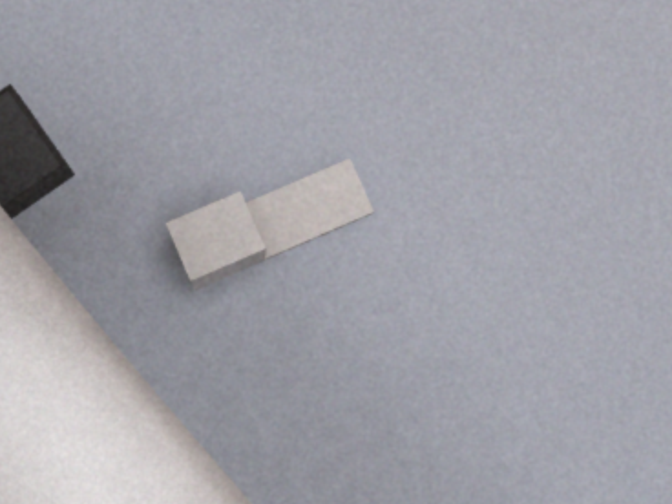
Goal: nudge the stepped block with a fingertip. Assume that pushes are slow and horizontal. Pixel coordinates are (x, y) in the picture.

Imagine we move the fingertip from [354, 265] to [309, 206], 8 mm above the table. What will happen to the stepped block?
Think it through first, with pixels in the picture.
In the picture, it goes mostly up.
The center of mass is at [238, 234]. Projected to the push's height, it's at [239, 238].
The push's line passes right of the center of mass.
Pushing up, right of the center of mass, turns it counterclockwise.
Answer: It slides, and turns counterclockwise by about 20° (seen from above).
